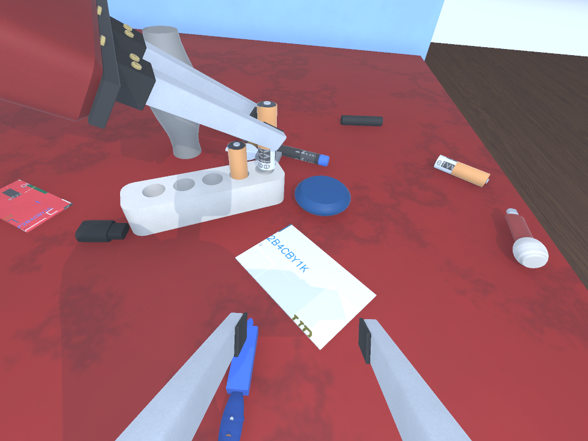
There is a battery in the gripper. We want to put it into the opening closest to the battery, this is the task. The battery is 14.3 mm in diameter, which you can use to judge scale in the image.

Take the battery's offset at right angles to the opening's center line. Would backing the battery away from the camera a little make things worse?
No
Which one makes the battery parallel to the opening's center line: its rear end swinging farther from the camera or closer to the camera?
closer
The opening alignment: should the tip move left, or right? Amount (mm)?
2.0 mm left
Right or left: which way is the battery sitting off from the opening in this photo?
right
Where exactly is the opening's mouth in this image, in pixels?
x=264, y=168
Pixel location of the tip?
x=266, y=166
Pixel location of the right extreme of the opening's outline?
x=274, y=169
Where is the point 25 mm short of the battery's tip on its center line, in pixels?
x=267, y=137
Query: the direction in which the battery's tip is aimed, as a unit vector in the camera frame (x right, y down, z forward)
[-0.06, 0.77, 0.63]
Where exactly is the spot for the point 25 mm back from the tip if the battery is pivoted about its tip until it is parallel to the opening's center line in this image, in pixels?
x=266, y=138
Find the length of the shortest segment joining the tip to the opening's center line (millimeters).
7.8
